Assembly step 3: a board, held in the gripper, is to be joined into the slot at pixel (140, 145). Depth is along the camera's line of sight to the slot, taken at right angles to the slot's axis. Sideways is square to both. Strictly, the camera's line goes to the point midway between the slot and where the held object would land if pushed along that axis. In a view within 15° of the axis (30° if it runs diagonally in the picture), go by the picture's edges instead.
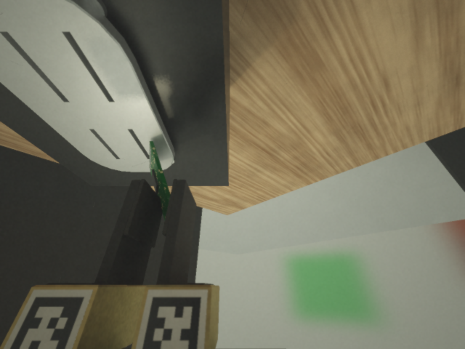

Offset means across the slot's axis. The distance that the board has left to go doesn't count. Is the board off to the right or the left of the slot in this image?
The right
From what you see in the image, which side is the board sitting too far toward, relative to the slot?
The right
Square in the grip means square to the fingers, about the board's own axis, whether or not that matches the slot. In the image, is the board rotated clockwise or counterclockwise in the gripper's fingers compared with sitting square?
clockwise
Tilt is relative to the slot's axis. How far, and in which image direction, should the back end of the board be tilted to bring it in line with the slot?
24° to the left
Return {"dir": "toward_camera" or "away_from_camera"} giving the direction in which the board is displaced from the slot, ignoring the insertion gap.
{"dir": "away_from_camera"}
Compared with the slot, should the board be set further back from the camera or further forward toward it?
Further forward
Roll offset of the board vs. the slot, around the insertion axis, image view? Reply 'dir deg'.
cw 22
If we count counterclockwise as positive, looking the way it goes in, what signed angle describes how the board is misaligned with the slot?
-22°
